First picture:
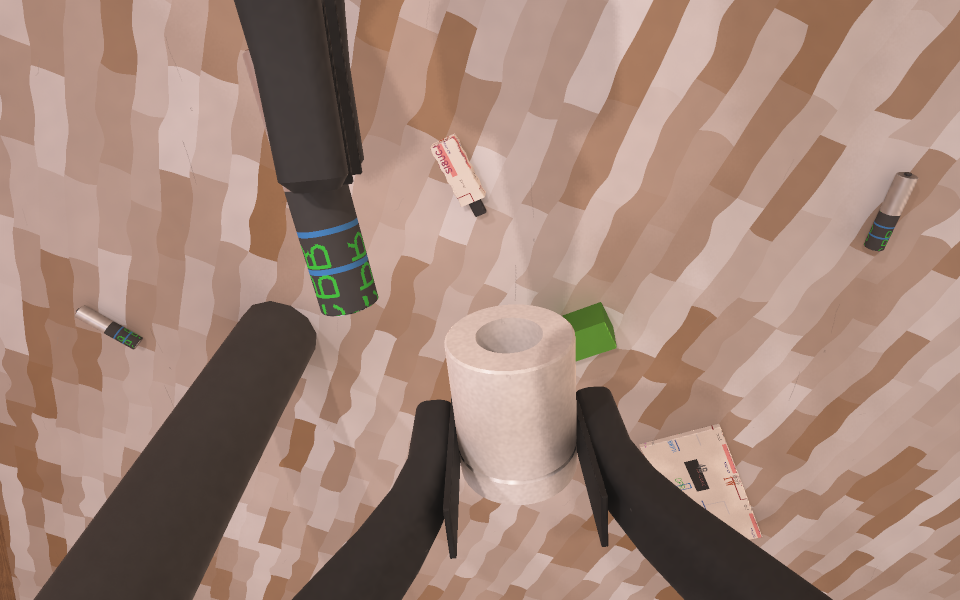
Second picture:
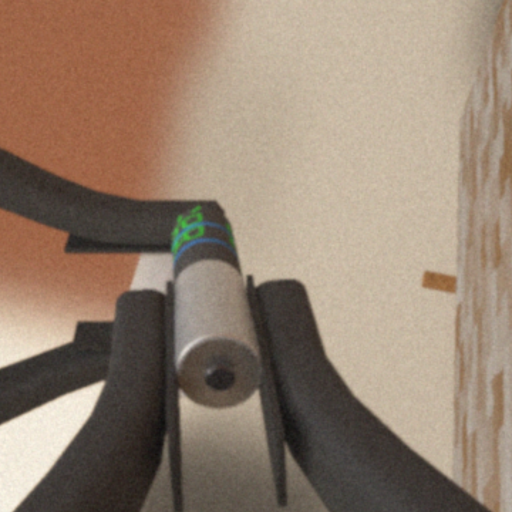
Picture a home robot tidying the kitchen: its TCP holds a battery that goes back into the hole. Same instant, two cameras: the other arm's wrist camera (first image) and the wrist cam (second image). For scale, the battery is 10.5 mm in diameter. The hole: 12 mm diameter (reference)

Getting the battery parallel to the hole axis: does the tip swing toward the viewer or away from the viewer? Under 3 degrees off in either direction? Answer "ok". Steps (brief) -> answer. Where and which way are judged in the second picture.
Tip at [202, 234]
30 mm back along its center line: [212, 318]
If it were straight, that would be at [184, 336]
The difference has a component of 21.7 px toward the viewer
At about 6.11 px/mm, that's 21.7 / 6.11 = 3.6 mm
Its back end leans asin(3.6 / 30) = 7° that way, so its tip points away from the viewer
Answer: Toward
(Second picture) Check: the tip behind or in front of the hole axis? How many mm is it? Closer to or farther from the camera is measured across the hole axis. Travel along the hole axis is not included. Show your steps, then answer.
The second picture: tip at [202, 234], hole at [174, 350]
The first picture: tip at [350, 305], hole at [509, 334]
Let g be the gap along the axis, d the offset away from the second picture's camera, and s the offset to the right in the second picture
s ≈ 1.1 mm
In the second picture it looks -20.0 mm out along the axis: 0.59 g + 0.8 d = -20.0
In the first picture it looks 7.3 mm out along the axis: 0.85 g - 0.08 d + 0.51 s = 7.3
Solving: g = 5.2 mm, d = -28.8 mm
Answer: In front, 28.8 mm
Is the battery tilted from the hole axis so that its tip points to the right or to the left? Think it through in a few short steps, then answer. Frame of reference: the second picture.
Tip at [202, 234]
30 mm back along its center line: [212, 318]
If it were straight, that would be at [184, 336]
The difference has a component of 24.8 px to the right
At about 7.31 px/mm, that's 24.8 / 7.31 = 3.4 mm
Its back end leans asin(3.4 / 30) = 7° that way, so its tip points to the left
Answer: Left
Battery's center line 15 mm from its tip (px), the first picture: [327, 226]
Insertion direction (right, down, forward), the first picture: [0.08, 0.88, 0.47]
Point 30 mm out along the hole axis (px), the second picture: [152, 464]
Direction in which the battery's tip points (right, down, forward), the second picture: [0.00, -0.29, 0.96]
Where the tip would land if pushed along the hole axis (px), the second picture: [204, 220]
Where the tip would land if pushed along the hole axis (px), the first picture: [356, 331]
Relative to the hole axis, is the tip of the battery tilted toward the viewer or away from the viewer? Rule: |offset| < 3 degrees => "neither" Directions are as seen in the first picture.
Toward
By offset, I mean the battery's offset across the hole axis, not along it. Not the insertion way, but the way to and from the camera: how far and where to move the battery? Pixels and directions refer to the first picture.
9.6 mm closer to the camera
